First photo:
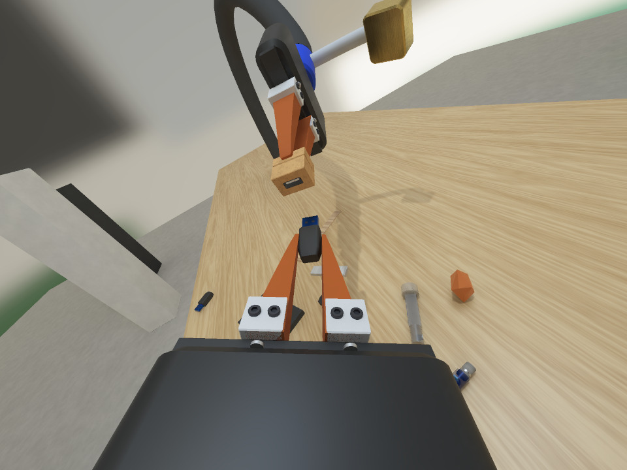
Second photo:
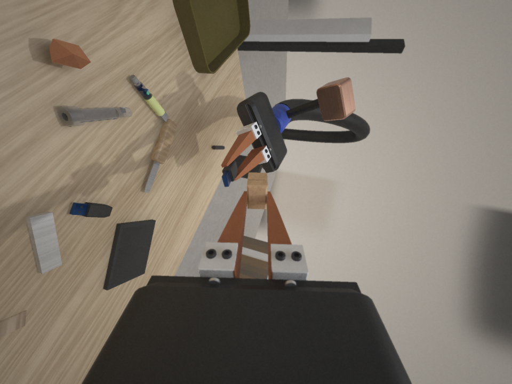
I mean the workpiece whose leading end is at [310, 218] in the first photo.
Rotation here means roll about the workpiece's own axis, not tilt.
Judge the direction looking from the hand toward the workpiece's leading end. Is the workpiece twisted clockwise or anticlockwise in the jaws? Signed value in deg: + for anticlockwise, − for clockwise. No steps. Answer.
+15

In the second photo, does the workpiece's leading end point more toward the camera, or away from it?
toward
